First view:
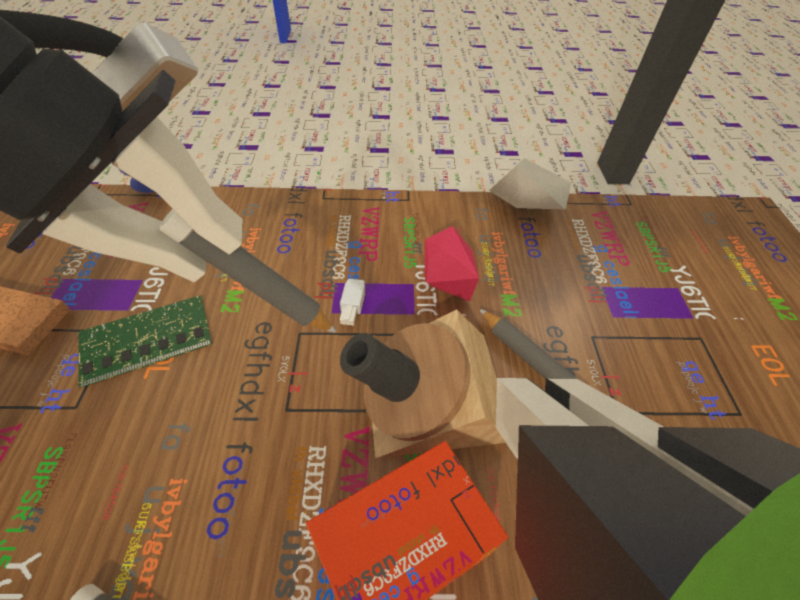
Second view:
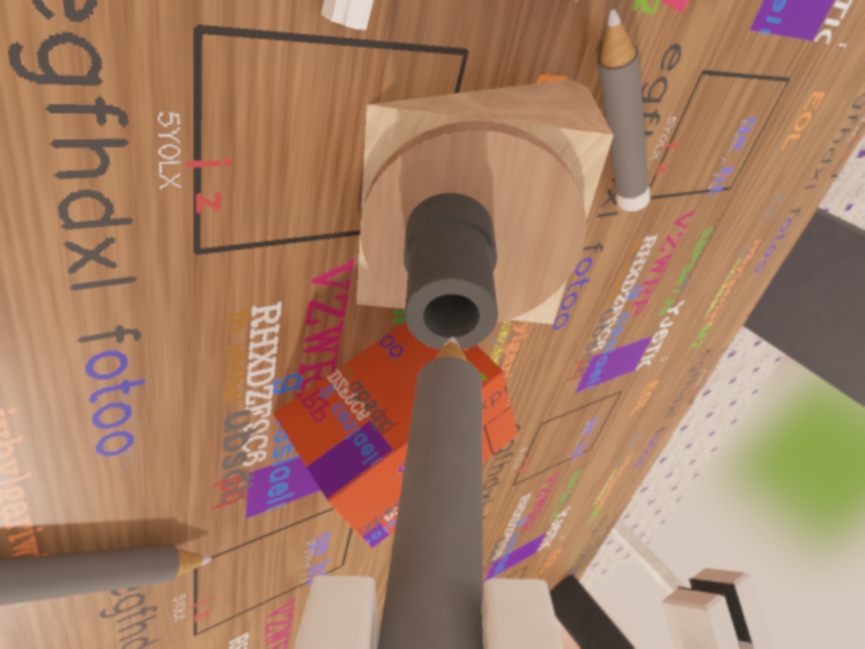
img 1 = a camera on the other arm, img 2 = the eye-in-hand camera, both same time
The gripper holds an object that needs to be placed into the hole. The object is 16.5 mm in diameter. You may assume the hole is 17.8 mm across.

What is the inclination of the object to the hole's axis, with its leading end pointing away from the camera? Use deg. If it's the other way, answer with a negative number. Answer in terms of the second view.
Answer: 8.8
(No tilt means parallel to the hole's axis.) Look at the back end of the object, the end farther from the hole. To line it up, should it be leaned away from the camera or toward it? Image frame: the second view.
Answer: Away
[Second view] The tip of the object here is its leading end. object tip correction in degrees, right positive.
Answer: -2.8
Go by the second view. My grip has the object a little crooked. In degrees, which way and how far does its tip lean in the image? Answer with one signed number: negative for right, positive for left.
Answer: -2.8°
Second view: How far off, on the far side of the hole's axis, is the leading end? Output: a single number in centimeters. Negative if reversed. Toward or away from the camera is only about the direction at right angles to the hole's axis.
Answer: -0.77
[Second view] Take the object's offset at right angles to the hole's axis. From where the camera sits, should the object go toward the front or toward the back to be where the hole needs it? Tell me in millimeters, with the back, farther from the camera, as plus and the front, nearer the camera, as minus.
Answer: +7.7 mm
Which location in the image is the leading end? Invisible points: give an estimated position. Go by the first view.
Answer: (334, 331)
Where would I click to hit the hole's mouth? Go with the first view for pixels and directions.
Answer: (357, 353)
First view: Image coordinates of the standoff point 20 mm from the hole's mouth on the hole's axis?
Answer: (336, 341)
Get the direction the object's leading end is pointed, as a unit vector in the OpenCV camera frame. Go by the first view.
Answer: [0.63, 0.54, 0.57]
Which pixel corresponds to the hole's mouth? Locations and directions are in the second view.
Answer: (451, 316)
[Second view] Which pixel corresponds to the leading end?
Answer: (452, 339)
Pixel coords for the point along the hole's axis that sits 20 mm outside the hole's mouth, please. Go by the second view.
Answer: (452, 359)
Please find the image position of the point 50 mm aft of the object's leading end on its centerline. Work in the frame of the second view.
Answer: (443, 465)
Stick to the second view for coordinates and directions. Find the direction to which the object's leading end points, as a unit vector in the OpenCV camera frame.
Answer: [0.07, -0.52, 0.85]
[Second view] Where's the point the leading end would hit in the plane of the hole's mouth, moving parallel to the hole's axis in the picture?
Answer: (451, 296)
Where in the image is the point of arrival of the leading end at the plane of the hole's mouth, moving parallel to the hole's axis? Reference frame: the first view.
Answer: (355, 344)
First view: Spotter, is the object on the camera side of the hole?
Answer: No
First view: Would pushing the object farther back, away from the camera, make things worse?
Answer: Yes
